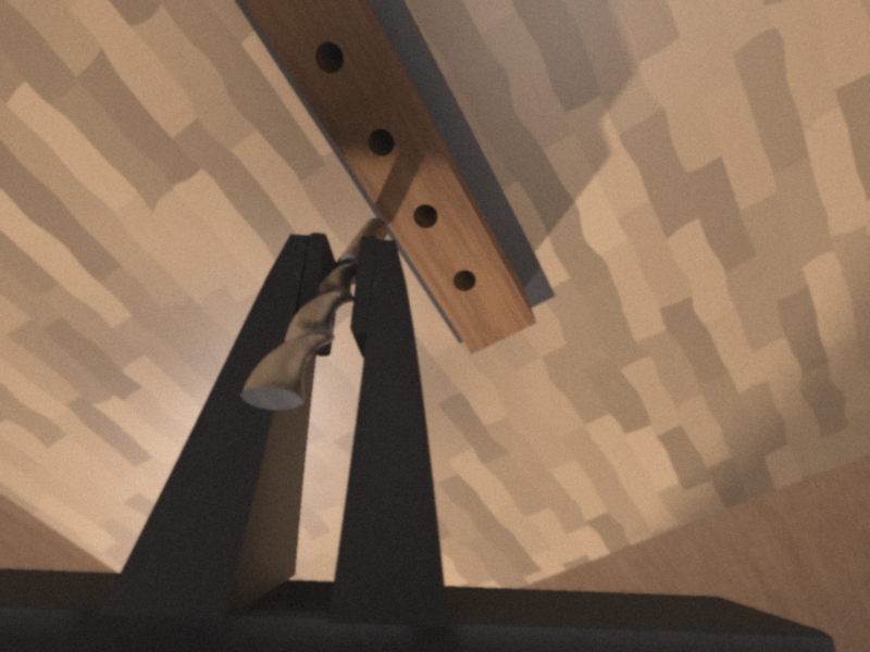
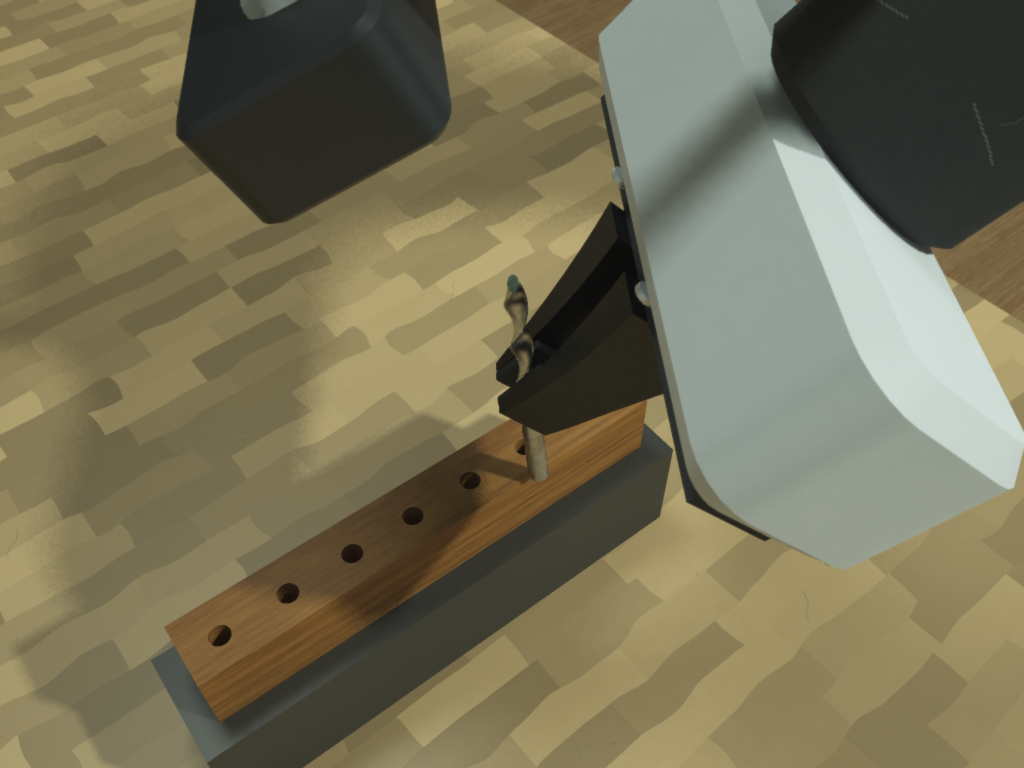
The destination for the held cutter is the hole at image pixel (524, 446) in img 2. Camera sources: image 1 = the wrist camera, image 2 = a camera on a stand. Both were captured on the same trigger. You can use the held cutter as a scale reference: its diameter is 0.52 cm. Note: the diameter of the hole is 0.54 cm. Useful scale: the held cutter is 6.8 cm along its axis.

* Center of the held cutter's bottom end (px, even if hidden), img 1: (376, 229)
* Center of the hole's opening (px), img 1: (425, 216)
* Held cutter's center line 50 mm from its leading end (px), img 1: (321, 317)
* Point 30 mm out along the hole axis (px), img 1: (419, 267)
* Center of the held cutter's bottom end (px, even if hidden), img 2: (538, 474)
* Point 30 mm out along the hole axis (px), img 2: (524, 372)
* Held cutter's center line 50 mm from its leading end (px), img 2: (521, 343)
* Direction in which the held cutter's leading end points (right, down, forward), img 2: [0.10, 0.64, 0.77]
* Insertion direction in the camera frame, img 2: [0.01, 0.65, 0.76]
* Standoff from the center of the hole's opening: 2.2 mm
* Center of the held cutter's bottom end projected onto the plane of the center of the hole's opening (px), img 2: (538, 479)
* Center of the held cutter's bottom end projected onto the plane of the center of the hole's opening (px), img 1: (377, 226)
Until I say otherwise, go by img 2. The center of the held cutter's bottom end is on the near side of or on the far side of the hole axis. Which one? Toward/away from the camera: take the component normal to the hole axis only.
Near side
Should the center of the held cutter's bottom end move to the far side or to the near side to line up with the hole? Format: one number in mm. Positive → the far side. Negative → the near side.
10.3
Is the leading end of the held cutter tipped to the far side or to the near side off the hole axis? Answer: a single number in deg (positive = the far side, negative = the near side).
1
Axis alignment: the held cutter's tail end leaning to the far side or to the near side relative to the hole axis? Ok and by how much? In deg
Near side, 1°
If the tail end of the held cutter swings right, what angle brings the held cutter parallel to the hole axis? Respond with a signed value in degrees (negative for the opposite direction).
5
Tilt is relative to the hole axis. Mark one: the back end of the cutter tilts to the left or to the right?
left
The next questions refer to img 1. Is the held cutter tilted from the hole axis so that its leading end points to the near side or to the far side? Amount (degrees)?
Far side, 5°
